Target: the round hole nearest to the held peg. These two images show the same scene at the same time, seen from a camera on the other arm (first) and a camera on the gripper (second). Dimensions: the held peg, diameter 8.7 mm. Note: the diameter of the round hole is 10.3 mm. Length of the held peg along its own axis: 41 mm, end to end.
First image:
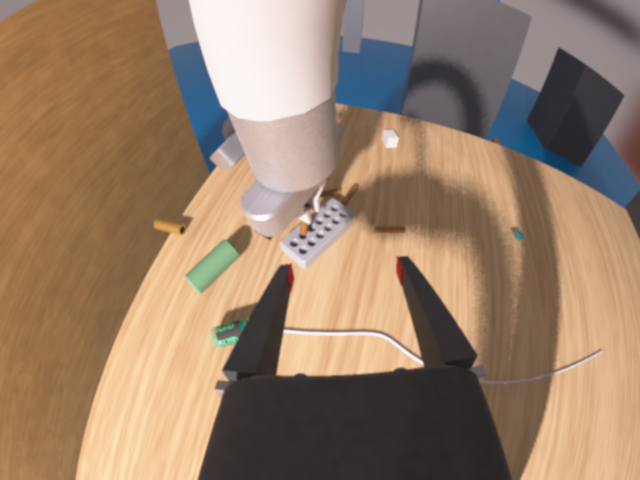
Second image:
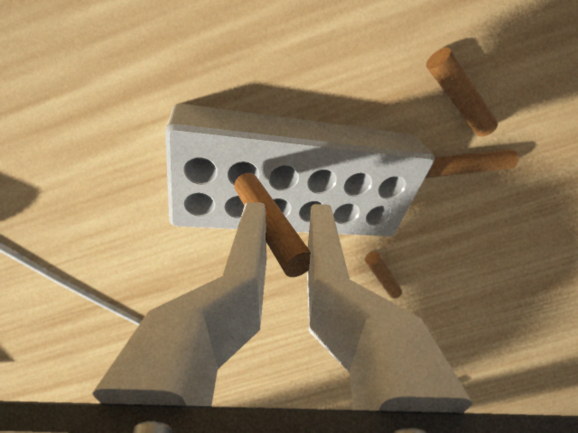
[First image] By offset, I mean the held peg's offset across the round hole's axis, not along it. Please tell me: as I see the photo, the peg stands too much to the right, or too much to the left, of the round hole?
Too much to the right
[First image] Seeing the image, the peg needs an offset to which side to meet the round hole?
The left
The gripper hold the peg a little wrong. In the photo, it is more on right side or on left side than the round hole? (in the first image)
Right side
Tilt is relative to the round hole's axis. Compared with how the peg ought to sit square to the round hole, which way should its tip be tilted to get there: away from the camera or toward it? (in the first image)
Away from the camera
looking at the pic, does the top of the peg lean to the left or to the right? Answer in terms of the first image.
right
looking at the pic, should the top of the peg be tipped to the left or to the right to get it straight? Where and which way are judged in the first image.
left
